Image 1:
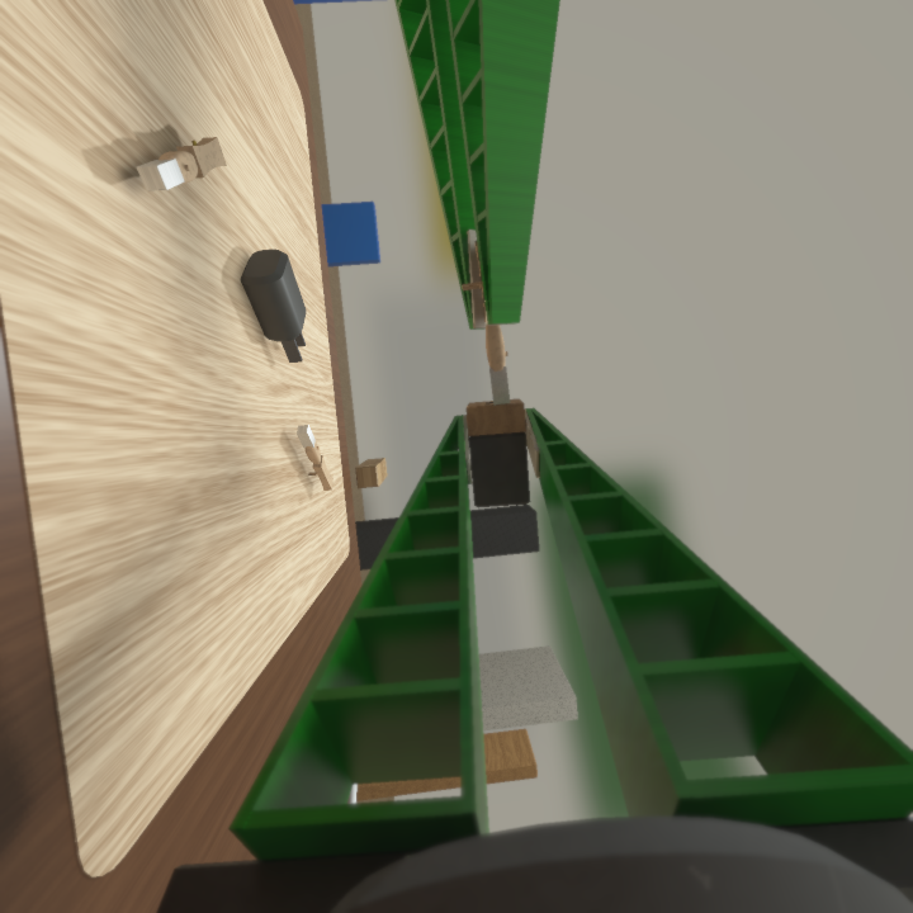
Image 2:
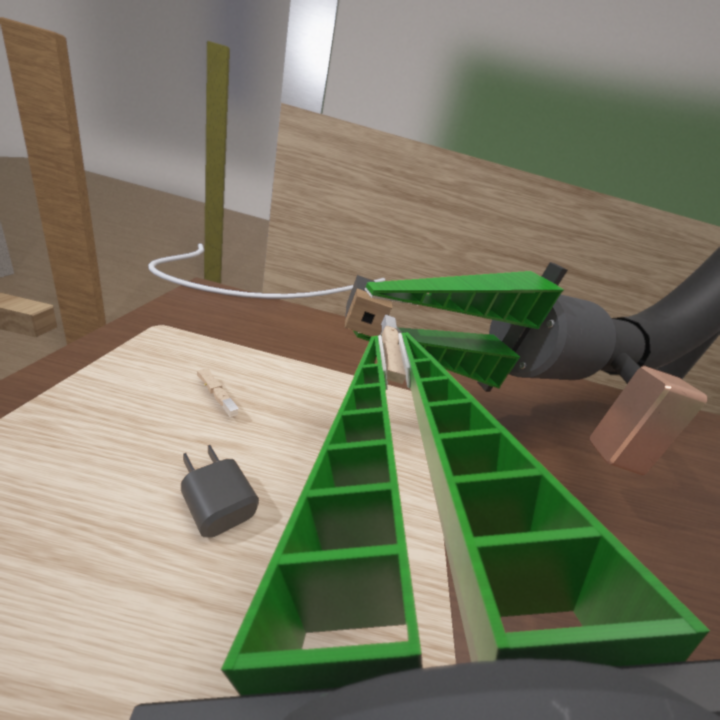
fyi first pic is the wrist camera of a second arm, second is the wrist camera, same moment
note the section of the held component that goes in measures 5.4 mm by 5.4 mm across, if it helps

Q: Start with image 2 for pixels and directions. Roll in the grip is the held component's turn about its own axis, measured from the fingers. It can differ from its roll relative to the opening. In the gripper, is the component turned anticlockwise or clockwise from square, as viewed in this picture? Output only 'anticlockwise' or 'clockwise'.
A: clockwise

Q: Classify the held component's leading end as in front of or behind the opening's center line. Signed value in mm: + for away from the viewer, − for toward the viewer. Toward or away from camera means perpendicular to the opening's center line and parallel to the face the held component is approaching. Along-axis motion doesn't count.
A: 2.9

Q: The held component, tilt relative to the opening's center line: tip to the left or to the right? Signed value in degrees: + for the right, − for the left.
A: 1

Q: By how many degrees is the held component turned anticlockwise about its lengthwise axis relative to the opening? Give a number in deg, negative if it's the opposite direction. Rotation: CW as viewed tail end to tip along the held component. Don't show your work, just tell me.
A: 1

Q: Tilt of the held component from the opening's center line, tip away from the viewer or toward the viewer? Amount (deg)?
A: 2° toward

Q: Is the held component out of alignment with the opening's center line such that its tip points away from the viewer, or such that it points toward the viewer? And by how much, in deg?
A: 2° toward

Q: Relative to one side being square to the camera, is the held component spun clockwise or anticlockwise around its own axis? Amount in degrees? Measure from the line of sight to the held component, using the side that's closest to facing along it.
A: 28° clockwise
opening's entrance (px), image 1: (494, 402)
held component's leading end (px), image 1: (501, 403)
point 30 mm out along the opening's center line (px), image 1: (488, 315)
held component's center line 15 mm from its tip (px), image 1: (496, 357)
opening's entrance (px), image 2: (368, 317)
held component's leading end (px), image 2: (388, 320)
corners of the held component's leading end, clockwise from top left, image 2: (385, 314), (394, 317), (391, 326), (381, 323)
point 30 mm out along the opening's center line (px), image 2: (369, 344)
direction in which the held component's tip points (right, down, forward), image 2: [0.00, -0.54, 0.84]
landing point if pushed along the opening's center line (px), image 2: (388, 320)
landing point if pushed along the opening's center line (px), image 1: (501, 404)

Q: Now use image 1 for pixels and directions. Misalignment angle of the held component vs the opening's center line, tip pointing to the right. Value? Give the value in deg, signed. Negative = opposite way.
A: 3
